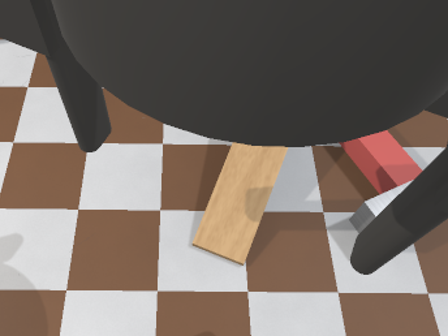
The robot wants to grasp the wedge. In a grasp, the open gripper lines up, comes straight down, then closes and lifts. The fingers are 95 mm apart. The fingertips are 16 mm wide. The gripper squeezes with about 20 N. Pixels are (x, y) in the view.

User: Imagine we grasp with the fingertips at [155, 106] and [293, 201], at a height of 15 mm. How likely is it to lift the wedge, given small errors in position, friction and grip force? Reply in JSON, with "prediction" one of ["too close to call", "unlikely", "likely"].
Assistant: {"prediction": "too close to call"}
